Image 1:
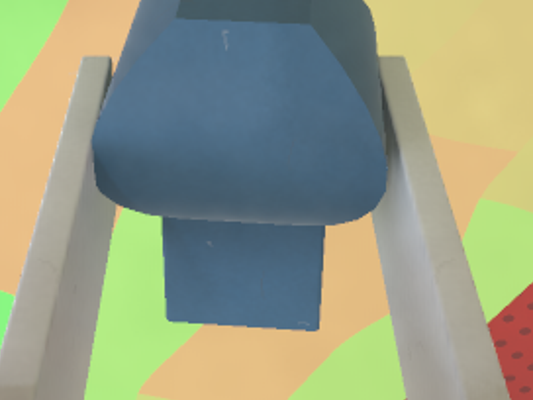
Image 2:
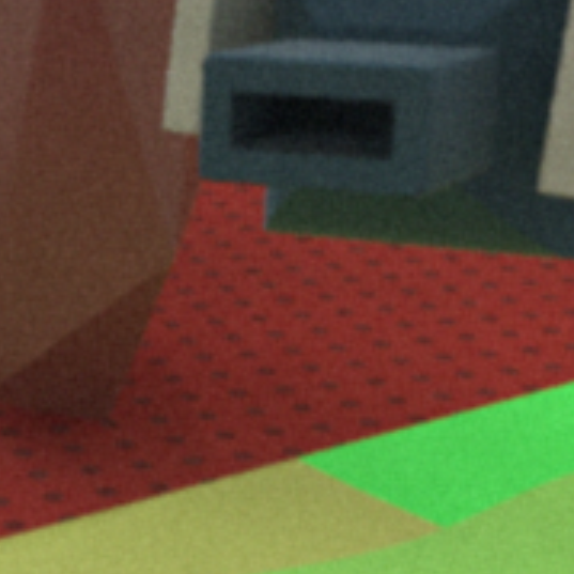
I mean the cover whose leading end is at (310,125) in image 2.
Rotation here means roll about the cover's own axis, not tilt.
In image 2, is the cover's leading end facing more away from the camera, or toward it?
Toward

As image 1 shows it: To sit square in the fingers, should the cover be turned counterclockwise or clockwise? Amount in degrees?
Counterclockwise, 5°
